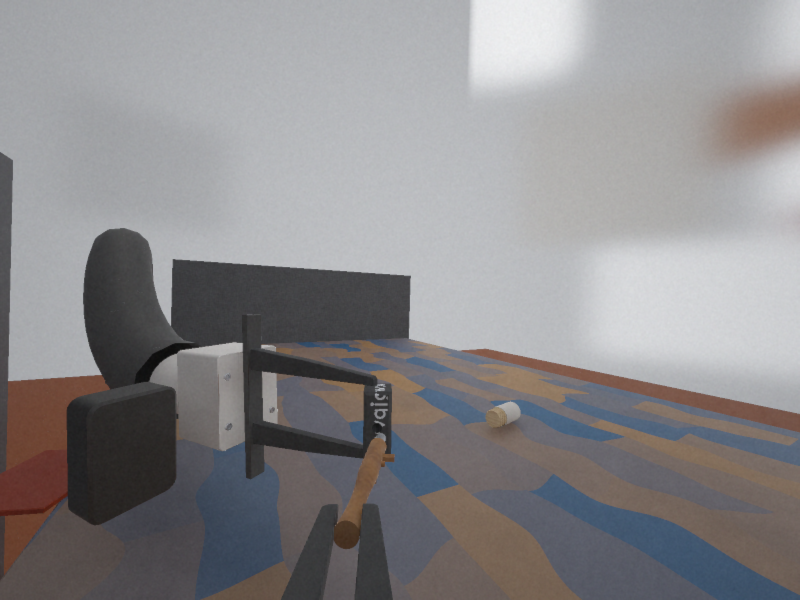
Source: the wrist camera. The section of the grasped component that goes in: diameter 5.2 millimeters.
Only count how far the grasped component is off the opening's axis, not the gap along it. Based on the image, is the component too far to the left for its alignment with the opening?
No
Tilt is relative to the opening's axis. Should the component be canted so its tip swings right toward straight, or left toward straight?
Left
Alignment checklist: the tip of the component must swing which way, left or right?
left
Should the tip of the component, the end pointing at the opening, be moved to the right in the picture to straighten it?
No
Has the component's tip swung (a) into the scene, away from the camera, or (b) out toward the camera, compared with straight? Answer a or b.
a
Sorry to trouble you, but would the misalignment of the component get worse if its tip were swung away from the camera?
Yes
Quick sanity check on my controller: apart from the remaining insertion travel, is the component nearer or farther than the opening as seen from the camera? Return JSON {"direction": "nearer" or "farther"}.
{"direction": "farther"}
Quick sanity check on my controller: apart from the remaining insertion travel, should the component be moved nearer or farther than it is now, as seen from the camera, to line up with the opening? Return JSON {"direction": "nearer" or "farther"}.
{"direction": "nearer"}
